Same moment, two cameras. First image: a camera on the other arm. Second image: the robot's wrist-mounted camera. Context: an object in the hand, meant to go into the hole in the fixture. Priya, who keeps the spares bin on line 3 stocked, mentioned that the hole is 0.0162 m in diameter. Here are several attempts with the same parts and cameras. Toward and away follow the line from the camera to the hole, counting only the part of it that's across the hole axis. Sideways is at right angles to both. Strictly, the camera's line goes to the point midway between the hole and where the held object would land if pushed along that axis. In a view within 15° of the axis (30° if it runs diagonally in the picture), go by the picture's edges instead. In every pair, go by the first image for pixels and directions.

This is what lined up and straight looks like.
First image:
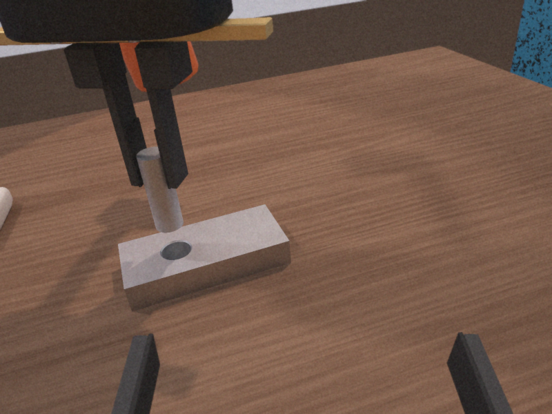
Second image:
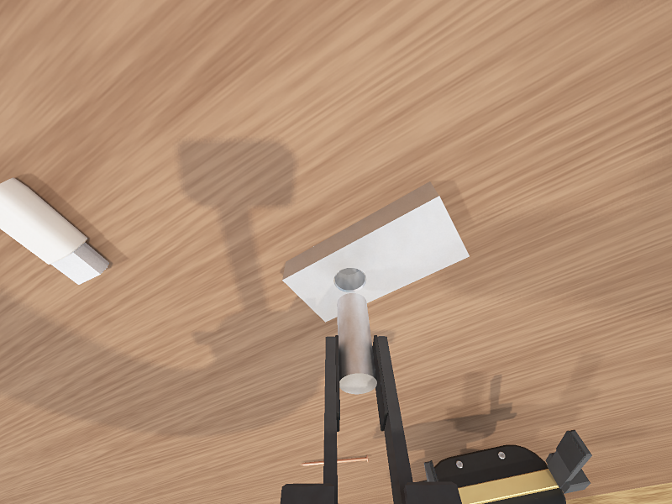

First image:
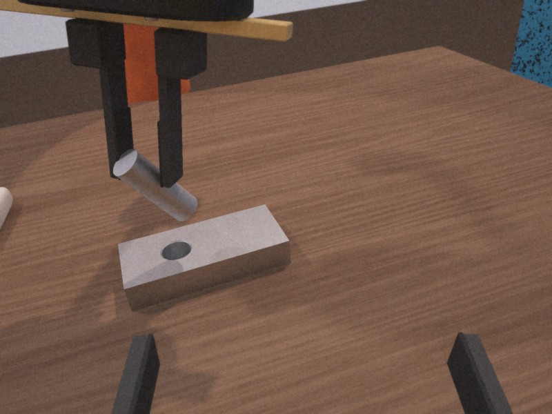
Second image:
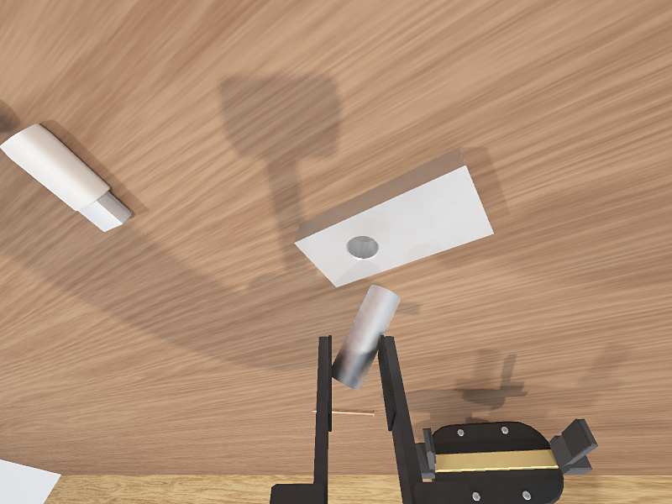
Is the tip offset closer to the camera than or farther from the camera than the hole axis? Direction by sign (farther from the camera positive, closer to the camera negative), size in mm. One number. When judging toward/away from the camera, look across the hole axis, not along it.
-5.8
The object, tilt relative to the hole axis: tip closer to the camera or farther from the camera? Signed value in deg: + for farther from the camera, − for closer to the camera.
11
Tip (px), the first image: [186, 208]
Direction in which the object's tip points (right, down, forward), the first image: [0.52, 0.50, 0.70]

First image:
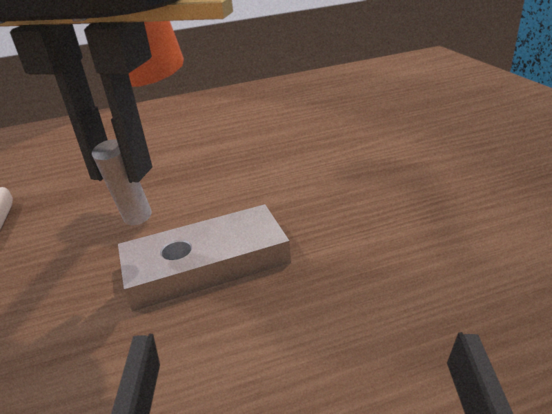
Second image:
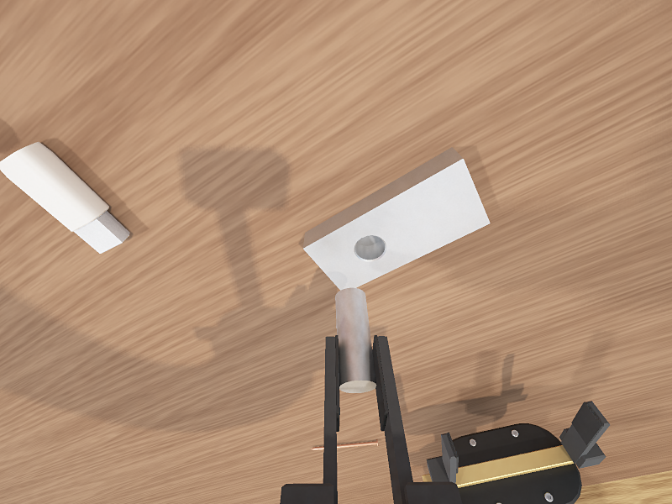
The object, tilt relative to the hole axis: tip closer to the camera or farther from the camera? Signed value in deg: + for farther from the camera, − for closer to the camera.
10
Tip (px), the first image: [137, 214]
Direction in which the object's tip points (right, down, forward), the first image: [0.10, 0.70, 0.70]

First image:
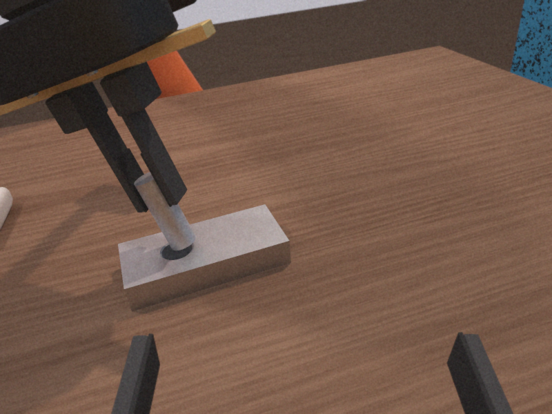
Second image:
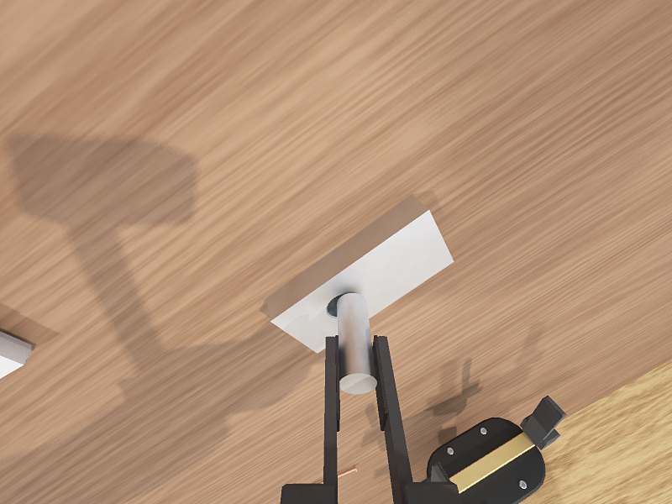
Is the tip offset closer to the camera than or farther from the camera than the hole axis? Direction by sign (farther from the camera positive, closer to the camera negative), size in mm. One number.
1.3
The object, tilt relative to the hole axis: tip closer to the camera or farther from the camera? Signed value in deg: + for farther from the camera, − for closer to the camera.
-9
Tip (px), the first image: [183, 242]
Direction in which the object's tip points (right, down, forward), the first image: [0.35, 0.81, 0.46]

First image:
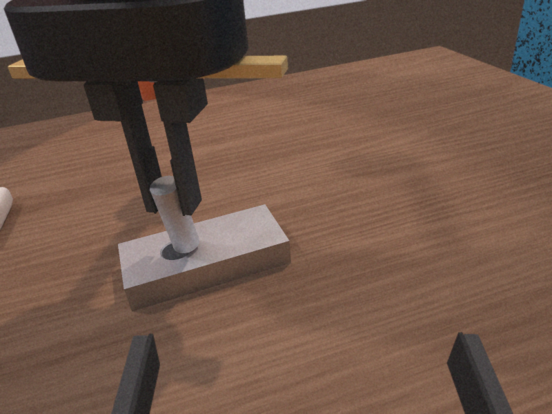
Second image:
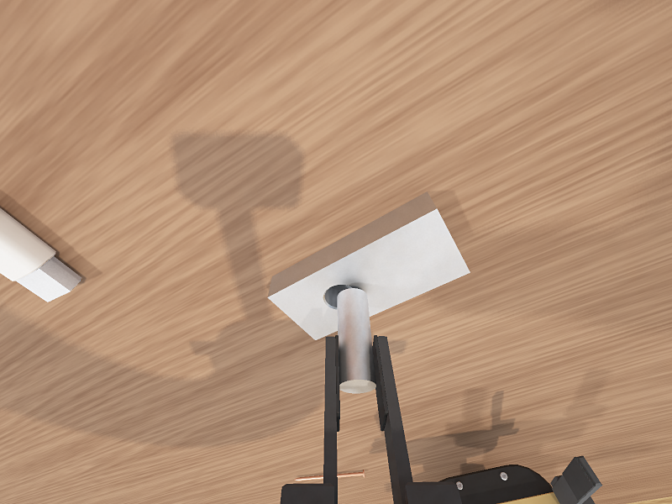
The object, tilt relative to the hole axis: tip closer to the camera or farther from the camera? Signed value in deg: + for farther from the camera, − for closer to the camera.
9
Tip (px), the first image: [186, 243]
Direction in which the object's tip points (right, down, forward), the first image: [0.12, 0.72, 0.68]

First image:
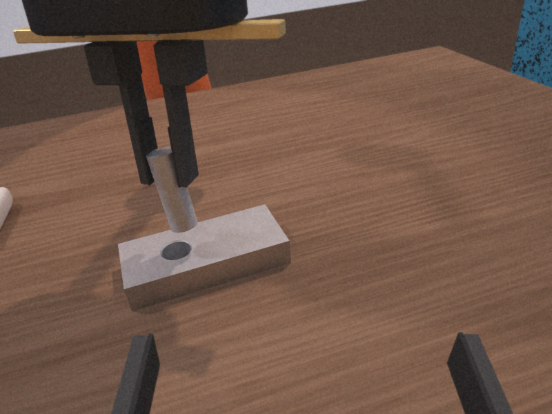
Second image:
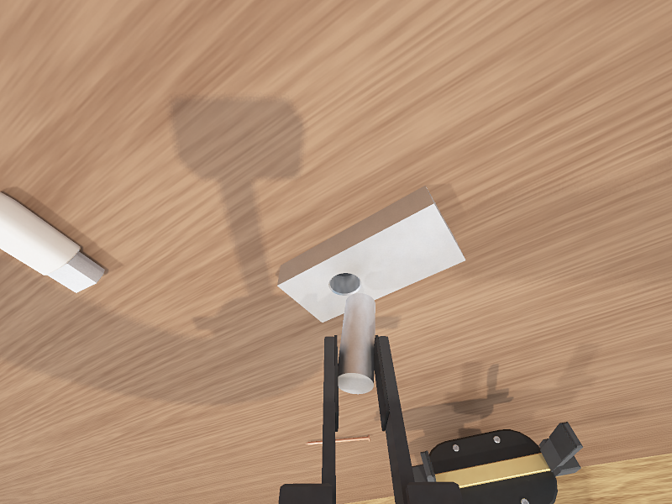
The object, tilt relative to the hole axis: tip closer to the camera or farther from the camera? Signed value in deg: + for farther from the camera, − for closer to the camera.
-8
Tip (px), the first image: [184, 225]
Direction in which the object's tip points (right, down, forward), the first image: [0.19, 0.87, 0.45]
